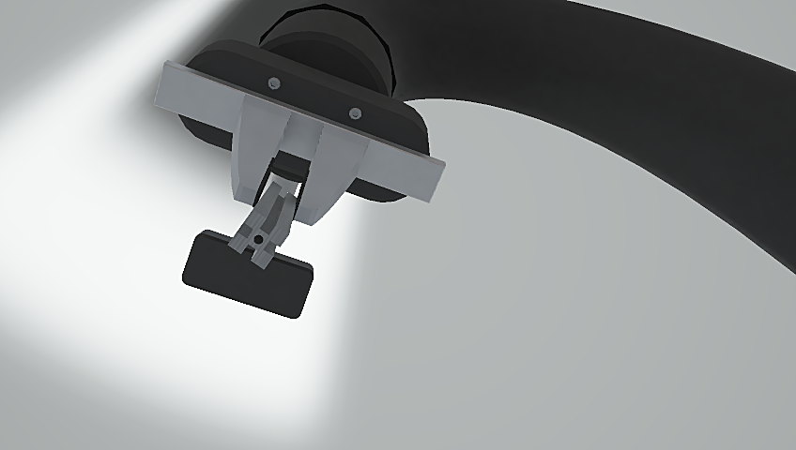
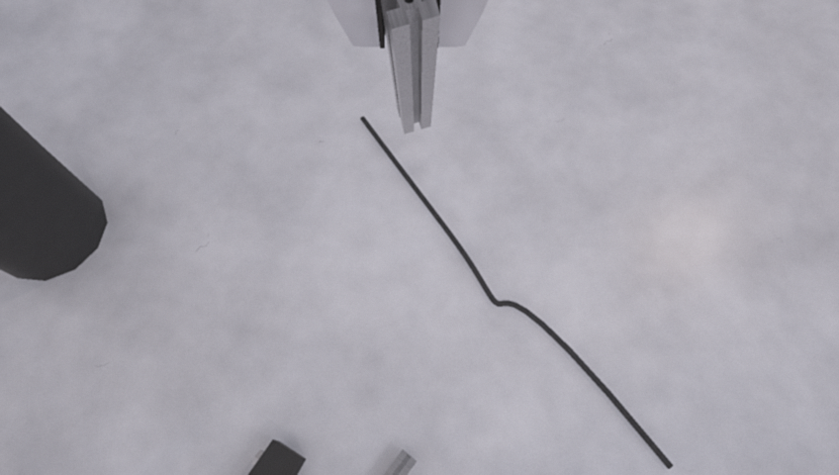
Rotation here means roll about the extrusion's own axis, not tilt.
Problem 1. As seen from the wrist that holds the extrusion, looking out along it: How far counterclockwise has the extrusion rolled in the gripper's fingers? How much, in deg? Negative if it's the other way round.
16
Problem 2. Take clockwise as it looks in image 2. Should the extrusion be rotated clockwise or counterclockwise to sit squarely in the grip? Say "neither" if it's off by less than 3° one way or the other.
Clockwise
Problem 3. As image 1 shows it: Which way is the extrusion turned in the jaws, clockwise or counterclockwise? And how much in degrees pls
Clockwise, 16°
